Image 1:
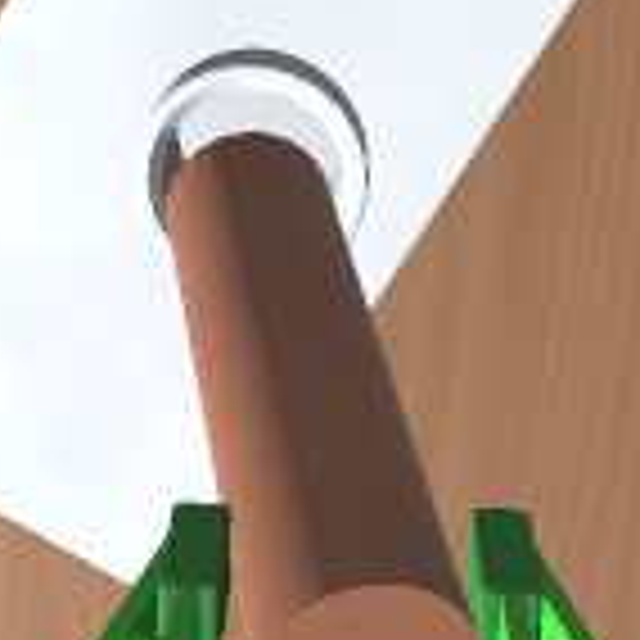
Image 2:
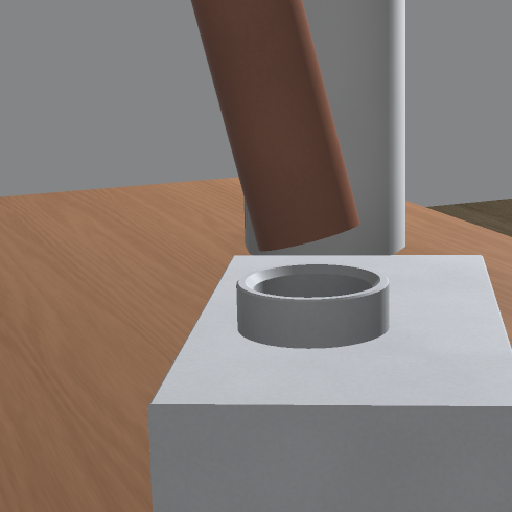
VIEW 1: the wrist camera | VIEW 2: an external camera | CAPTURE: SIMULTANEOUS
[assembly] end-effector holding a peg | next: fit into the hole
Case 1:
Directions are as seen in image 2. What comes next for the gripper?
Swing the peg's tail end 14° right and 6° towards the camera, pivoting on its leading end. Then push it straight in.
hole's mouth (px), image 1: (251, 182)
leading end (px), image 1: (248, 208)
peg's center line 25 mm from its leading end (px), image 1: (273, 305)
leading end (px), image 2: (309, 236)
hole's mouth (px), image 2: (312, 280)
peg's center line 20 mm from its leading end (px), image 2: (284, 141)
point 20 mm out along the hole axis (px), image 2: (310, 184)
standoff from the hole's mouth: 9.0 mm
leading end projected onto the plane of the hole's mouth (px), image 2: (310, 279)
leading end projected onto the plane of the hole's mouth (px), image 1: (252, 189)
